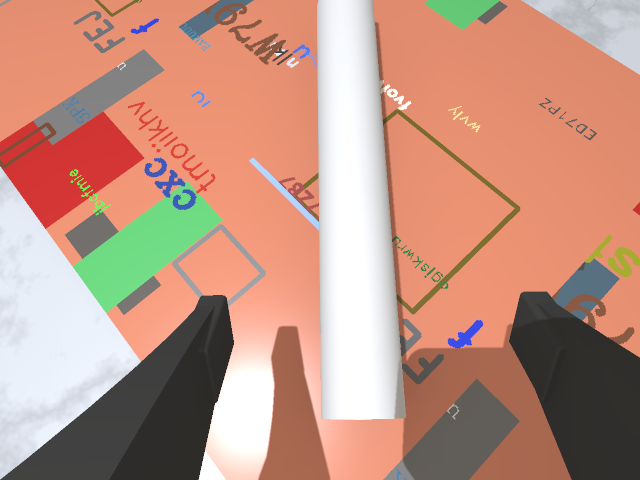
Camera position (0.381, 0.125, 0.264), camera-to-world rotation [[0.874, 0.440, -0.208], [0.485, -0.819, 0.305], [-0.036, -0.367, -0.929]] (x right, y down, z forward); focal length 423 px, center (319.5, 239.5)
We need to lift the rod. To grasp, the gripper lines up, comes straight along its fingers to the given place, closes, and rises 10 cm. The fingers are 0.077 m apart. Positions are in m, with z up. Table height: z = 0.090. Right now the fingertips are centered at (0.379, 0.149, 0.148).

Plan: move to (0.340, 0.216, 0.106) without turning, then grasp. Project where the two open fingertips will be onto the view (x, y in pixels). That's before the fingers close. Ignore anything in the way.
(264, 161) and (442, 157)

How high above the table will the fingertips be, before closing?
0.016 m

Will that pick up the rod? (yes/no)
yes
